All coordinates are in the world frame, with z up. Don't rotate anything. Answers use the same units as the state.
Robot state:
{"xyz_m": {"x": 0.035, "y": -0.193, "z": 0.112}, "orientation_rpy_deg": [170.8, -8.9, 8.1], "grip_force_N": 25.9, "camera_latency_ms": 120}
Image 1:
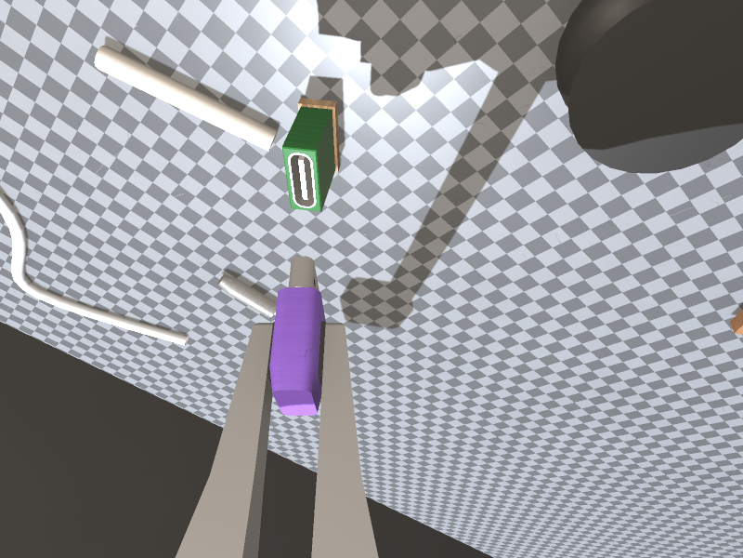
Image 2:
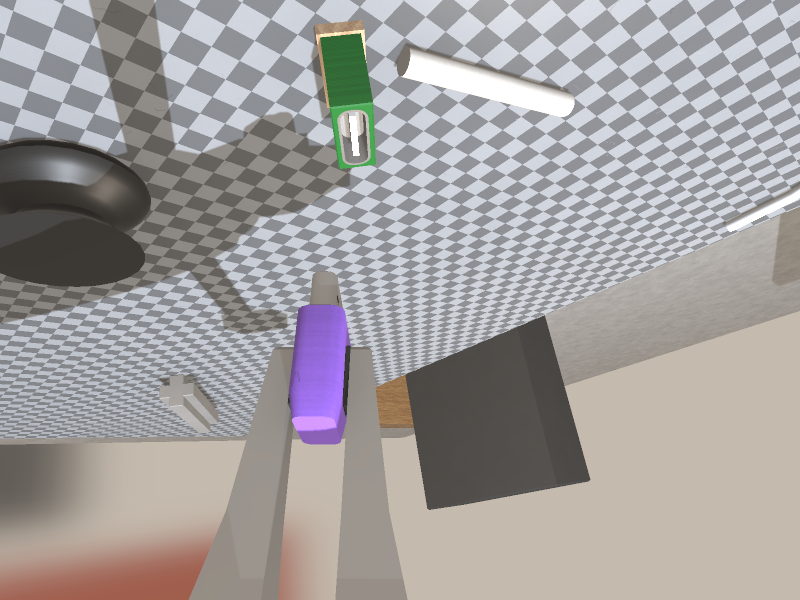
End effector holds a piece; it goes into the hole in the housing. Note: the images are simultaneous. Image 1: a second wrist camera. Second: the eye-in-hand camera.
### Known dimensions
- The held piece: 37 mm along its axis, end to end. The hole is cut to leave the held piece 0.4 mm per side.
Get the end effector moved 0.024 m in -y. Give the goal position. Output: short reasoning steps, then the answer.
Now at {"x": 0.035, "y": -0.193, "z": 0.112}
Move by {"x": 0.000, "y": -0.024, "z": 0.000}
x: 0.035 + 0.000 = 0.035
y: -0.193 - 0.024 = -0.217
z: 0.112 + 0.000 = 0.112
Final answer: {"x": 0.035, "y": -0.217, "z": 0.112}
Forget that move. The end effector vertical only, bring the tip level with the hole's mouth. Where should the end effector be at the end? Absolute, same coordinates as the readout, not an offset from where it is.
{"x": 0.035, "y": -0.193, "z": 0.066}
